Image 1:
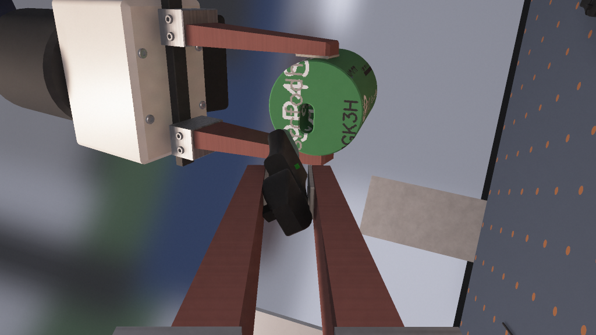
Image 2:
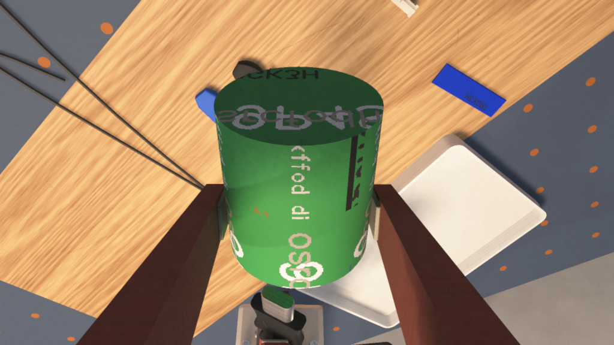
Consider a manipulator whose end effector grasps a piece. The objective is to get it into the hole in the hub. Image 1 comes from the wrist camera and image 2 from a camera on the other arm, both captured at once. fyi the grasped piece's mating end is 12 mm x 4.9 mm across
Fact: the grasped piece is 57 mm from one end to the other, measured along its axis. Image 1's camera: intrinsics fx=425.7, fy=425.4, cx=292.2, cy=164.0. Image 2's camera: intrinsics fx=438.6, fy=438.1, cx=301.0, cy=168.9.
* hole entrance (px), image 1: (306, 119)
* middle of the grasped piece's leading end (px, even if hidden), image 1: (288, 142)
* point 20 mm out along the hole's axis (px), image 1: (292, 132)
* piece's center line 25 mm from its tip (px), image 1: (287, 169)
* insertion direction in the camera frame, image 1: [0.30, -0.34, 0.89]
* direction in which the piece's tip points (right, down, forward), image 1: [-0.01, -0.39, 0.92]
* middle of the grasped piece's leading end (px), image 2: (277, 297)
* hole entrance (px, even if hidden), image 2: (284, 243)
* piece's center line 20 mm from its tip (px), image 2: (278, 316)
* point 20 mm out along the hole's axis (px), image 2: (285, 287)
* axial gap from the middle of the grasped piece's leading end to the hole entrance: 25 mm
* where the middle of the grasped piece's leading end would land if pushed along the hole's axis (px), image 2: (275, 243)
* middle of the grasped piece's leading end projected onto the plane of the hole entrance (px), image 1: (306, 125)
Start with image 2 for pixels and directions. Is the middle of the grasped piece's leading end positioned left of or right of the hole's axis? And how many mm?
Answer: left, 3 mm
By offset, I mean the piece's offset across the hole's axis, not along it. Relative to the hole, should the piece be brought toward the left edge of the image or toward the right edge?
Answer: It should be brought toward the right edge.
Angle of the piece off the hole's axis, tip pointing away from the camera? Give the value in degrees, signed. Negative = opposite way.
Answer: -18
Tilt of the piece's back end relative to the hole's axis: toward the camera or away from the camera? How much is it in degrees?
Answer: away, 18 degrees
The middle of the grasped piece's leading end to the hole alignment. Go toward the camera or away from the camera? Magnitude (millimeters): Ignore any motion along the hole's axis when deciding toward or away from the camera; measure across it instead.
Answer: 0 mm
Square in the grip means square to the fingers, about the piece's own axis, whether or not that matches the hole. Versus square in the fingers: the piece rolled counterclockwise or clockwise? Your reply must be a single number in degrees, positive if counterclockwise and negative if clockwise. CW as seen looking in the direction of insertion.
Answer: 27
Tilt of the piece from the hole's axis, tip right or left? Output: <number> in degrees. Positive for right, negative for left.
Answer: 0
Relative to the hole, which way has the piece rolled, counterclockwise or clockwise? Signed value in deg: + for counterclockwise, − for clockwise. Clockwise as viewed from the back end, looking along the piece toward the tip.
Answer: 27
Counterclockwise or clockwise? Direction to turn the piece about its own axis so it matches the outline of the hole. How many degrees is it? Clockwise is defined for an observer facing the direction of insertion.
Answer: clockwise, 27 degrees
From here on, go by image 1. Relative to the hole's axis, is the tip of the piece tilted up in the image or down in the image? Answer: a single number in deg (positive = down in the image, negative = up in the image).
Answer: -2
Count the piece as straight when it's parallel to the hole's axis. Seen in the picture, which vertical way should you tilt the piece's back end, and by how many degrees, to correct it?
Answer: Up, 2°
